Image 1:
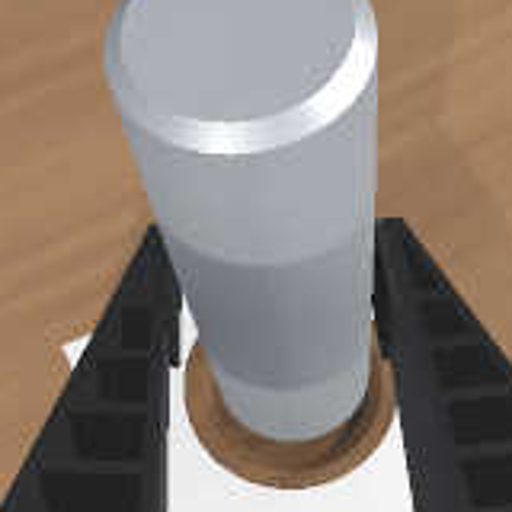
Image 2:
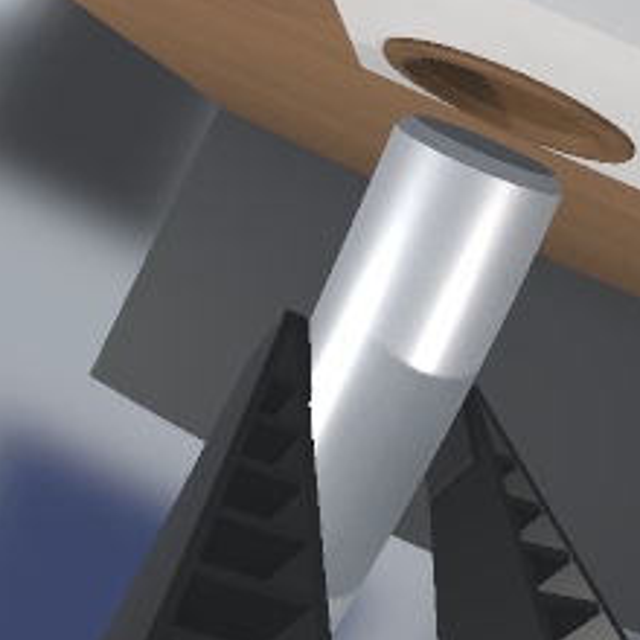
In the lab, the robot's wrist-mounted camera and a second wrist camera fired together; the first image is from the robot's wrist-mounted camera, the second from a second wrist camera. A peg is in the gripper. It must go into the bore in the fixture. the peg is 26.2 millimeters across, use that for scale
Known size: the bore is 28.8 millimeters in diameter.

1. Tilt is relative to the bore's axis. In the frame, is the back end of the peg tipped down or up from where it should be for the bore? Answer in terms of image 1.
up
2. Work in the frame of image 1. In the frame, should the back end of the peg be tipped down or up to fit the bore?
down
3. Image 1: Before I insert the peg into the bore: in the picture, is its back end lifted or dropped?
Lifted
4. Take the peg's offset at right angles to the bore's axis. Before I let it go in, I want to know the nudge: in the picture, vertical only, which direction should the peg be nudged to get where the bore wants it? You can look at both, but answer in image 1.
Down
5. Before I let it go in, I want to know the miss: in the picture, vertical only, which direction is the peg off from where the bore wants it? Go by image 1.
Up
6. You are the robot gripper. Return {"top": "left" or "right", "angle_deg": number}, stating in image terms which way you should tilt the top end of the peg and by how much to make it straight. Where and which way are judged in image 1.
{"top": "right", "angle_deg": 7}
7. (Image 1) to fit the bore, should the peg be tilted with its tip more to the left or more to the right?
left
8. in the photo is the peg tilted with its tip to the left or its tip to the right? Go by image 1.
right
